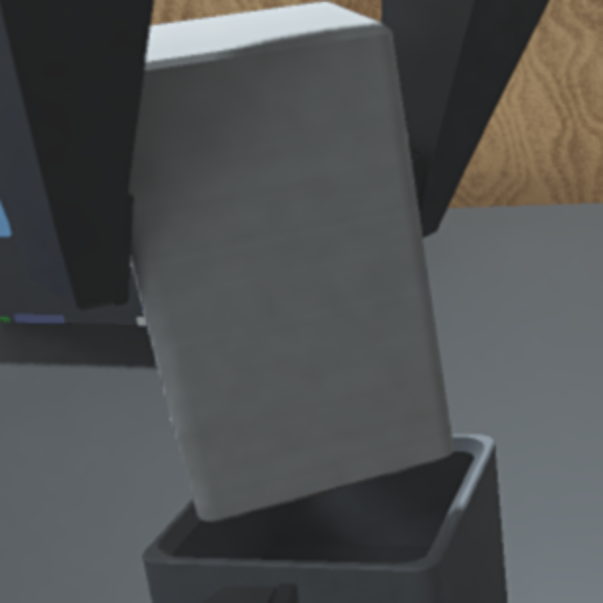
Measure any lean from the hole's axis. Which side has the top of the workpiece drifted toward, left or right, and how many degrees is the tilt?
Left, 3°

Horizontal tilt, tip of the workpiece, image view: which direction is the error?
Right

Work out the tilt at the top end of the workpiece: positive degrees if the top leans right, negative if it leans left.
-3°

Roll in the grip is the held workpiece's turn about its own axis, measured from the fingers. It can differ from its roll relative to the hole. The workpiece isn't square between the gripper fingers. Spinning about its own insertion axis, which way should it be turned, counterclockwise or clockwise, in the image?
counterclockwise

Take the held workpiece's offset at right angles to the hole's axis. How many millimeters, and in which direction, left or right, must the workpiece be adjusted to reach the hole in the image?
2.7 mm, right

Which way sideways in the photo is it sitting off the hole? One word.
left

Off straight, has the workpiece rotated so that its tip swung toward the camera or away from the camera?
Away from the camera

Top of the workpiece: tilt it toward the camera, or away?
Away

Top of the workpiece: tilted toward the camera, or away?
Toward

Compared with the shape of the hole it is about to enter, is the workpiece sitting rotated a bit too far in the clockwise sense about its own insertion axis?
No

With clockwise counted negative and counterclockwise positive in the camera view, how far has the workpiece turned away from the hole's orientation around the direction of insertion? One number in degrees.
+31°
